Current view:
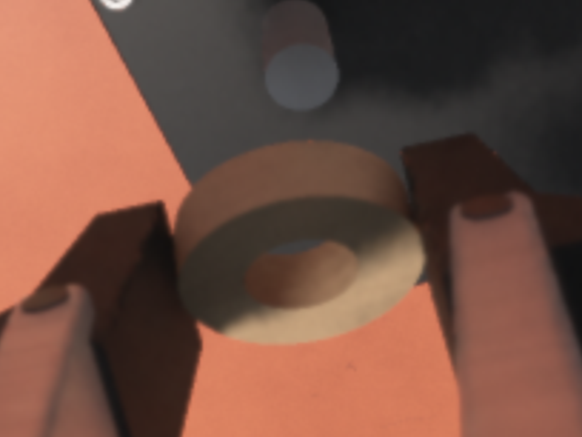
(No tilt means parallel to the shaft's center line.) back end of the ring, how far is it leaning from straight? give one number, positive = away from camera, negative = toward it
+18.2°

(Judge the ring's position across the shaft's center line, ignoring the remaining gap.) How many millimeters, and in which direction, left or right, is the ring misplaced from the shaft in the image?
4.1 mm, left
